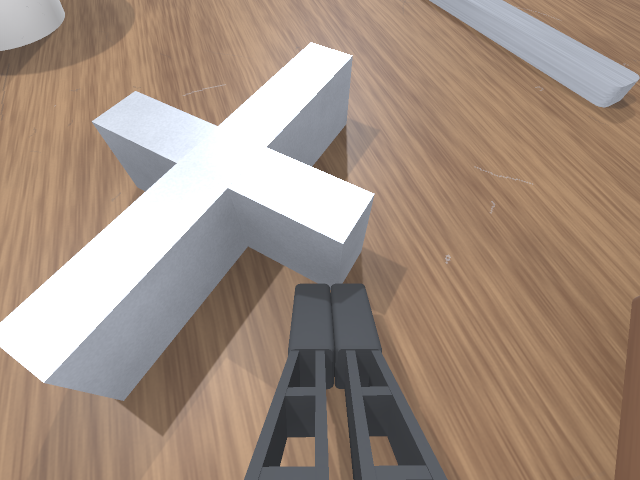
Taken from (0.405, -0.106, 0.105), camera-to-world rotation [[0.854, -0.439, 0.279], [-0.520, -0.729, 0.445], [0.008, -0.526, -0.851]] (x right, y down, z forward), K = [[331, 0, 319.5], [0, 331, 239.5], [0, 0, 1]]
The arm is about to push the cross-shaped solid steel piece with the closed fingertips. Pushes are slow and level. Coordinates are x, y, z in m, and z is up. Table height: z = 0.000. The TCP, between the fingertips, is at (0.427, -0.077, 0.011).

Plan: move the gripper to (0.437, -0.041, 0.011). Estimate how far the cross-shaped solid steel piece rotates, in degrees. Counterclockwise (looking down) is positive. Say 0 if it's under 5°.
23

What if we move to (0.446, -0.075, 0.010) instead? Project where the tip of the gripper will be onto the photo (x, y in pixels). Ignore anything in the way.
(374, 268)

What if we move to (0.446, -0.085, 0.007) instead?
(392, 298)

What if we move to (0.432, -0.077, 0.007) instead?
(342, 298)

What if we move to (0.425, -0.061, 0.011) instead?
(295, 265)

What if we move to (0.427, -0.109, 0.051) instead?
(452, 378)

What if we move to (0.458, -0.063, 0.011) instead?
(382, 224)
